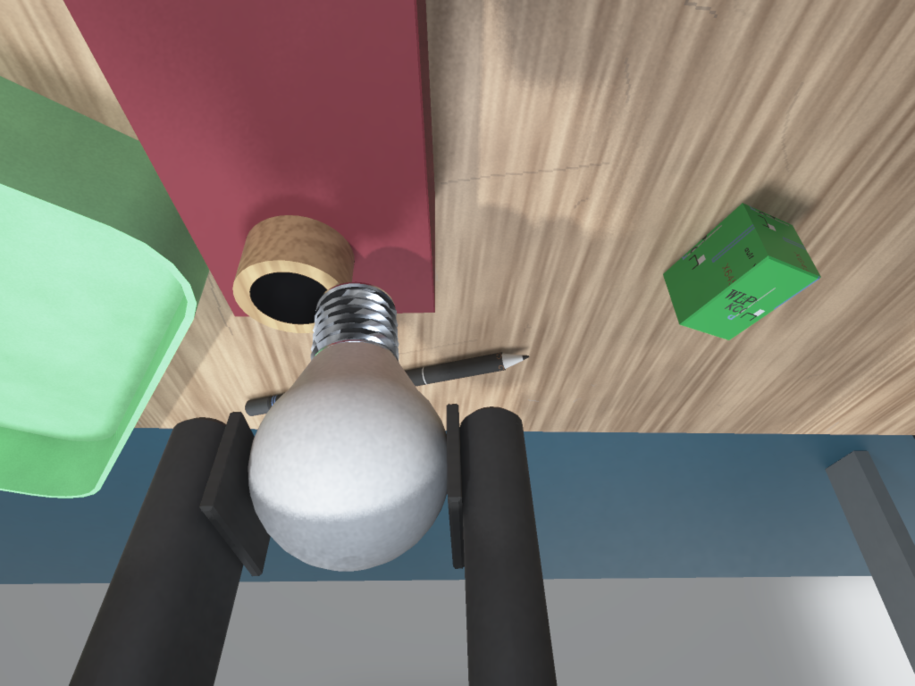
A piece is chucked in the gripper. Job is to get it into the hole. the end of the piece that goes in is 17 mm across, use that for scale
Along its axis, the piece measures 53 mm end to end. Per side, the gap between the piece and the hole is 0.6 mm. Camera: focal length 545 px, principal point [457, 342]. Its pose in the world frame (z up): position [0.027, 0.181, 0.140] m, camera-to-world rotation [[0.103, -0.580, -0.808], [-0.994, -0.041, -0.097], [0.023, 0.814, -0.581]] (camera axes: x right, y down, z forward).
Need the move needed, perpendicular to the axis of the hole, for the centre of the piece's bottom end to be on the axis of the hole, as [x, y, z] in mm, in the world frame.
[-6.0, 15.1, 0.0]

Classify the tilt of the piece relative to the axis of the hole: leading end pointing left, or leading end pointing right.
left

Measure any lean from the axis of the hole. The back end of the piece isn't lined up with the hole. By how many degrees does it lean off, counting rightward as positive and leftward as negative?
+3°

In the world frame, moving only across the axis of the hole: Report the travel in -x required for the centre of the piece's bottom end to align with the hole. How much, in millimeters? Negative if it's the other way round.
6

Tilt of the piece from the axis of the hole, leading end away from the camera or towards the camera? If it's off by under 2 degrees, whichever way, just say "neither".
away

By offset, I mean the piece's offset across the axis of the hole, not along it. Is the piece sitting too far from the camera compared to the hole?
No

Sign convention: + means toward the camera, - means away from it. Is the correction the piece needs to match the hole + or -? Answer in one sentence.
The correction is -.

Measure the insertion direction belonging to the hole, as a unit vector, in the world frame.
[0.00, 0.00, -1.00]

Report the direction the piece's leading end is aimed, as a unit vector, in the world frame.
[-0.13, 0.07, -0.99]

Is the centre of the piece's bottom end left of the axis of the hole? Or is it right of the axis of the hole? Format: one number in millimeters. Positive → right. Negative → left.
14

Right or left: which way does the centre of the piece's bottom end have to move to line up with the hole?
left
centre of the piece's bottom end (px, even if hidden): [356, 310]
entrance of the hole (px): [292, 299]
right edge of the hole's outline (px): [333, 306]
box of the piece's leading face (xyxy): [319, 282, 393, 335]
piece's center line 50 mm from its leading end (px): [351, 543]
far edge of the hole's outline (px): [290, 323]
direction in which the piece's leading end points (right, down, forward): [-0.11, -0.73, 0.67]
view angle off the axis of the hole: 51 degrees
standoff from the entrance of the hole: 7 mm
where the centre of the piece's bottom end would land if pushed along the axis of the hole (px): [359, 285]
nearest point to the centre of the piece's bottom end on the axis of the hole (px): [287, 324]
